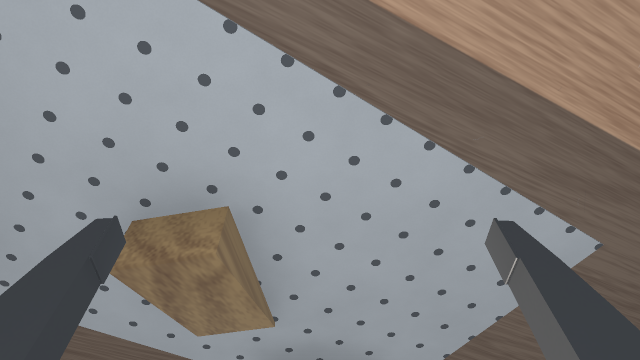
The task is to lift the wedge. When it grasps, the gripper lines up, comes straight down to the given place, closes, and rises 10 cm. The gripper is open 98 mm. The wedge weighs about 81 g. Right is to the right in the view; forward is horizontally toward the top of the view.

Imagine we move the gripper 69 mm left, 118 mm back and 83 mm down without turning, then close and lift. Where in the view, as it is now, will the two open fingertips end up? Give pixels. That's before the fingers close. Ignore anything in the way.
(115, 283) and (279, 283)

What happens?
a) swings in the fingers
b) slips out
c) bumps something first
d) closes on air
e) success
e

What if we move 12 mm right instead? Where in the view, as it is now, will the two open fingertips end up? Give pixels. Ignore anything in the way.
(166, 228) and (530, 230)

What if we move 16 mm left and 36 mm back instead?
(103, 315) and (412, 314)

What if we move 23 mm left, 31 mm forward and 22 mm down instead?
(34, 86) and (402, 92)

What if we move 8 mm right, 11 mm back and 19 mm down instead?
(180, 214) and (485, 216)

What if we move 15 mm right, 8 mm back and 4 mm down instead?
(189, 240) and (530, 241)

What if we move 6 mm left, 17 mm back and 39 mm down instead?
(159, 192) and (423, 194)
